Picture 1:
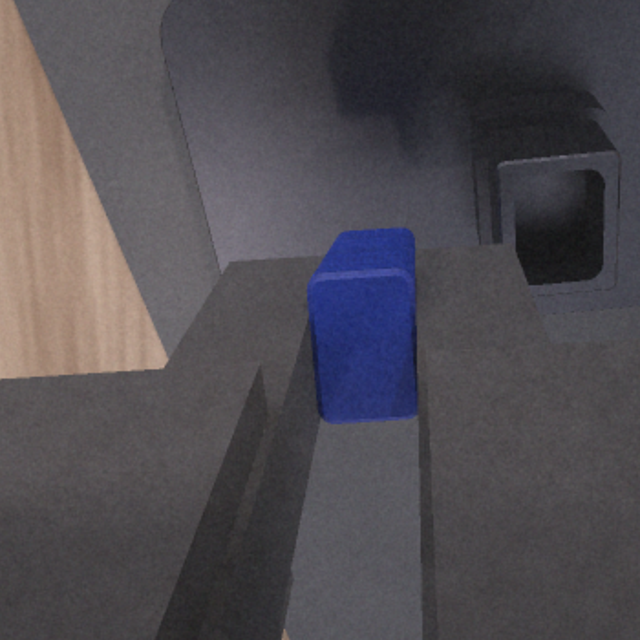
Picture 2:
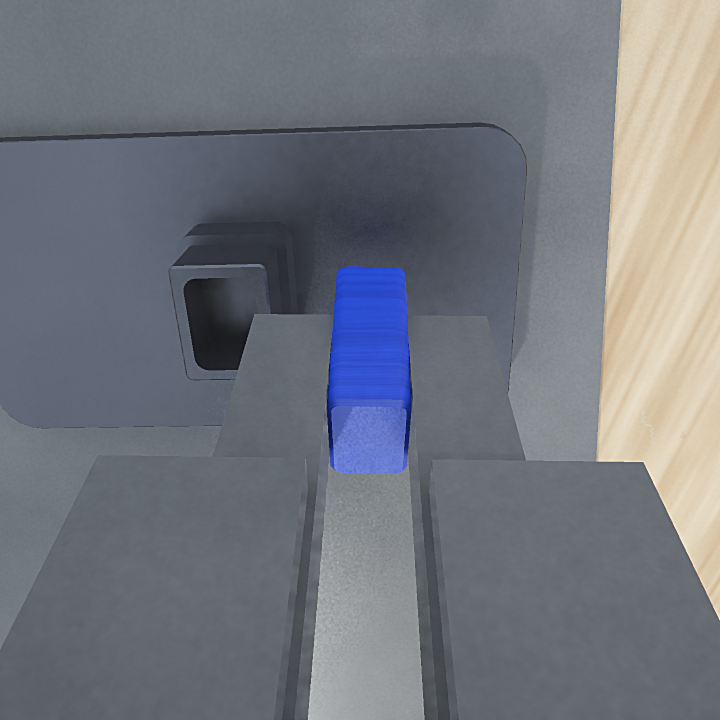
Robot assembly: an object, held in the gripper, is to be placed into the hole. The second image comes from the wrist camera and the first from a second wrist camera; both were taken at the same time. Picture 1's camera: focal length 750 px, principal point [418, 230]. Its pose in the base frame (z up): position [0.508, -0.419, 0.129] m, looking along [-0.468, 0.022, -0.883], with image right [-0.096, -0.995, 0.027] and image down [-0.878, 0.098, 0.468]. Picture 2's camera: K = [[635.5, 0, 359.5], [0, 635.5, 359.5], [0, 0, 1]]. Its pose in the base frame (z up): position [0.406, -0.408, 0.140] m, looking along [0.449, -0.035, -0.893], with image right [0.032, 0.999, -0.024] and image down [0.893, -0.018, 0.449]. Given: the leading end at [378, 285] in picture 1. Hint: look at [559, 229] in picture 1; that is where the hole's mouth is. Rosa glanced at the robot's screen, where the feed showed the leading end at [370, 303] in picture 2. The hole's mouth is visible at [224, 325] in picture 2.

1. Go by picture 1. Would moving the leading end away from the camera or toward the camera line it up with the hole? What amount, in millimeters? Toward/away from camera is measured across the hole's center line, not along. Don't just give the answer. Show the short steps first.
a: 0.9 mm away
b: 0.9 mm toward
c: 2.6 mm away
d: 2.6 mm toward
Picture 1: leading end at [378, 285], hole at [559, 229]
Picture 2: leading end at [370, 303], hole at [224, 325]
Let g be the gap along the axis, d the offset away from picture 1's camera, and s the offset to the right in picture 1
s ≈ -28.1 mm
In picture 1 it looks -2.3 mm out along the axis: 0.5 g + 0.84 d + 0.21 s = -2.3
In picture 2 it looks -15.7 mm out along the axis: 0.45 g - 0.71 d + 0.54 s = -15.7
Solving: g = 2.9 mm, d = 2.6 mm
=> d

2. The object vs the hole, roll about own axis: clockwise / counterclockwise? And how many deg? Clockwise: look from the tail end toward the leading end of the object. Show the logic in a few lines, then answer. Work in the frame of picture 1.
Across its leading end, its midline runs from [344, 287] to [413, 283]
Matched to the hole, that would run from [344, 289] to [413, 282]
So it's rolled about 2° clockwise
=> 2 deg clockwise

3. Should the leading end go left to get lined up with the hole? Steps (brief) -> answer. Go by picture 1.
Leading end at [378, 285], hole at [559, 229]
Gap along the axis ≈ 2.8 mm
Pushed straight in, it lands at [379, 275]
Its miss has a component of 185.6 px left
Scale that way ≈ 6.6 px/mm
Offset = 185.6 / 6.6 = 28.1 mm
=> No

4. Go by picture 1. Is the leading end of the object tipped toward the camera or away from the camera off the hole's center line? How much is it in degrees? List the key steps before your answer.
Leading end at [378, 285]
30 mm back along its center line: [365, 346]
If it were straight, that would be at [373, 424]
The difference has a component of 68.9 px toward the camera
At about 7.06 px/mm, that's 68.9 / 7.06 = 9.8 mm
Its tail end leans asin(9.8 / 30) = 19° that way, so its leading end points away from the camera
=> 19 deg away

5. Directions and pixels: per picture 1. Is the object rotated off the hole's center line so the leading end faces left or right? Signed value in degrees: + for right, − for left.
-2

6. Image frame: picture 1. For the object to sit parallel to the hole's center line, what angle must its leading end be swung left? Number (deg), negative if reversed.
-2
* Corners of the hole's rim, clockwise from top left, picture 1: [513, 176], [605, 167], [602, 279], [517, 287]
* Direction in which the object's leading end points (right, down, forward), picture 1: [0.00, -0.15, 0.99]
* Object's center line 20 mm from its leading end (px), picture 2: [369, 386]
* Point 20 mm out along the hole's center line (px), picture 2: [197, 375]
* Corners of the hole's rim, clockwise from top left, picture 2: [181, 278], [253, 277], [264, 369], [196, 370]
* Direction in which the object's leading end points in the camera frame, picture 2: [0.02, -0.72, 0.70]
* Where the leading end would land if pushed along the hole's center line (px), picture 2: [370, 297]
